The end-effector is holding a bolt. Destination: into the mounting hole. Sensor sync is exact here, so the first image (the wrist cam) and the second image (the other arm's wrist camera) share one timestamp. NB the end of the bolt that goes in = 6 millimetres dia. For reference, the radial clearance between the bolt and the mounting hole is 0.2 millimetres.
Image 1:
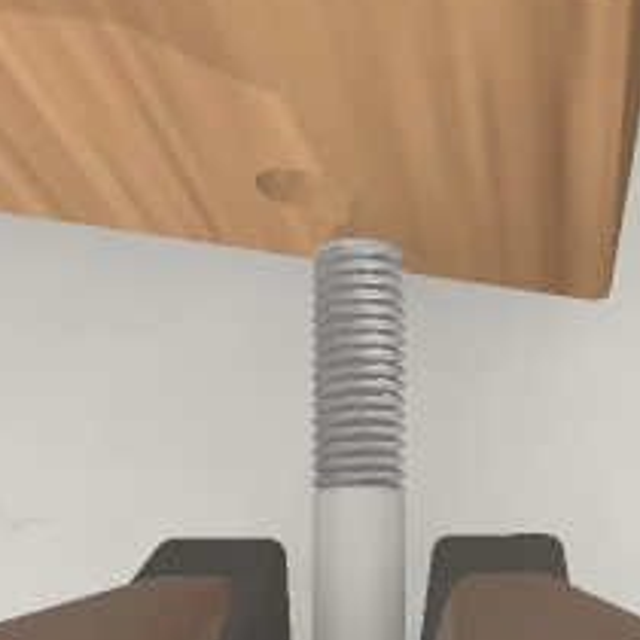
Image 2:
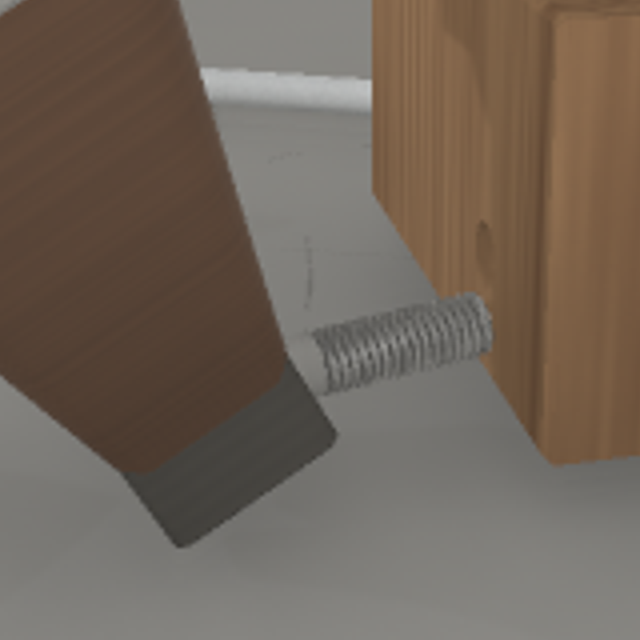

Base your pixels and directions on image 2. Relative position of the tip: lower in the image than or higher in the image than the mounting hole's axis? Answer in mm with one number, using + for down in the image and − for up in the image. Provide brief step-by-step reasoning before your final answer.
Tip at (479, 322), mounting hole at (485, 255)
Gap along the axis ≈ 1.2 mm
Pushed straight in, it lands at (492, 321)
Its miss has a component of 65.9 px down in the image
Scale that way ≈ 11.17 px/mm
Offset = 65.9 / 11.17 = 5.9 mm
=> 5.9
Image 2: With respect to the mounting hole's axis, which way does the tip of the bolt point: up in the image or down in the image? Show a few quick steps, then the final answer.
Tip at (479, 322)
10 mm back along its center line: (376, 348)
If it were straight, that would be at (370, 333)
The difference has a component of 15.5 px down in the image
At about 11.42 px/mm, that's 15.5 / 11.42 = 1.4 mm
Its back end leans asin(1.4 / 10) = 8° that way, so its tip points up in the image
=> up
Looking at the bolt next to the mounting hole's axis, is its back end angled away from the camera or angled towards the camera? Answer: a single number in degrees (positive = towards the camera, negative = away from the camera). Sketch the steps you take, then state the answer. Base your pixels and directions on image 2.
If it were straight, the bolt would be seen about 75° from end-on
It's seen about 67° from end-on
Its back end leans 75 - 67 = 8° towards the camera, so its tip points away from the camera
=> 8
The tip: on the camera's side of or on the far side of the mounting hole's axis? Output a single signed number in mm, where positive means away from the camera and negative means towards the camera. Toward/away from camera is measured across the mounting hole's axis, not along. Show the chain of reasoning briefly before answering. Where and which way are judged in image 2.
Image 2: tip at (479, 322), mounting hole at (485, 255)
Image 1: tip at (358, 251), mounting hole at (306, 193)
Let g be the gap along the axis, d the offset away from image 2's camera, and s the offset downward in image 2
s ≈ 5.9 mm
In image 2 it looks 1.0 mm out along the axis: 0.97 g + 0.26 d = 1.0
In image 1 it looks 4.0 mm across the axis (right is positive): -0.78 d + 0.63 s = 4.0
Solving: g = 1.1 mm, d = -0.4 mm
=> -0.4
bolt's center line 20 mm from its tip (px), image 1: (358, 559)
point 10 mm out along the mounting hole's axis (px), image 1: (273, 346)
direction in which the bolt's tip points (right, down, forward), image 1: [-0.01, -0.99, 0.13]
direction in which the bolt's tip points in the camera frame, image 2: [0.89, -0.21, 0.39]
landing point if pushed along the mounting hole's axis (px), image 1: (362, 234)
